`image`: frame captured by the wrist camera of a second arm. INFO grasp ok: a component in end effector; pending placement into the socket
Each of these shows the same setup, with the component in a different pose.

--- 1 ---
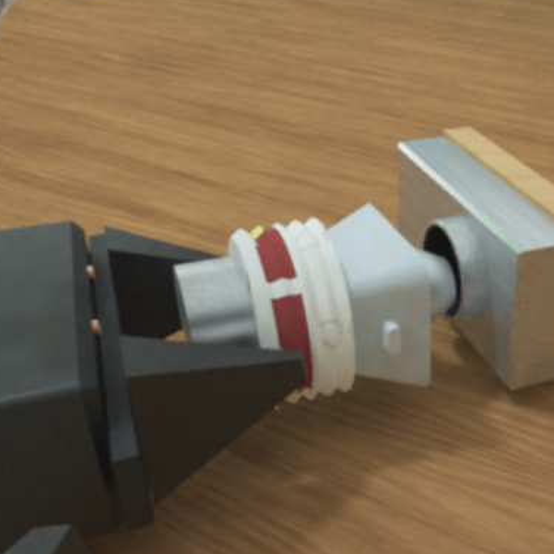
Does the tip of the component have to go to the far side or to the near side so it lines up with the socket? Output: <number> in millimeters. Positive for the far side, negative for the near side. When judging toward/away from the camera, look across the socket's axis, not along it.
7.1
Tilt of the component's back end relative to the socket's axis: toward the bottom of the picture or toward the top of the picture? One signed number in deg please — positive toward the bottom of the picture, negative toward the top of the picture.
0
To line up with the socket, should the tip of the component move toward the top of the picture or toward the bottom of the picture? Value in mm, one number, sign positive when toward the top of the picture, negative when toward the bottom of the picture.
3.7

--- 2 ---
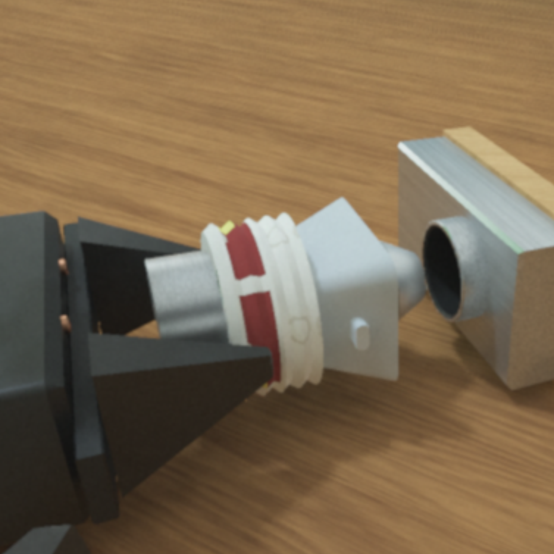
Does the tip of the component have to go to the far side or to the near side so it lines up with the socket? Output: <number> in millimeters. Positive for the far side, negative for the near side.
0.0
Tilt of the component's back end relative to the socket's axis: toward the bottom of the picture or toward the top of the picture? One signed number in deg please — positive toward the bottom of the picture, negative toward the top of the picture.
0
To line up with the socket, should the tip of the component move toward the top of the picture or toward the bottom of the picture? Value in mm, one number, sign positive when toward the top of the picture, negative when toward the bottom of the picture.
0.0

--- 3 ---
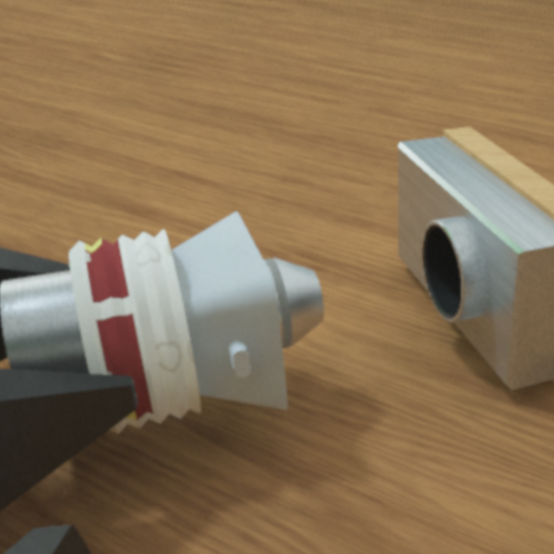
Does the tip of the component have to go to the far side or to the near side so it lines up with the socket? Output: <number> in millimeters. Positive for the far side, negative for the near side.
5.4
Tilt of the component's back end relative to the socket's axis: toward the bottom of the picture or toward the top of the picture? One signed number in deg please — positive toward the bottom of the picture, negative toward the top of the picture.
0
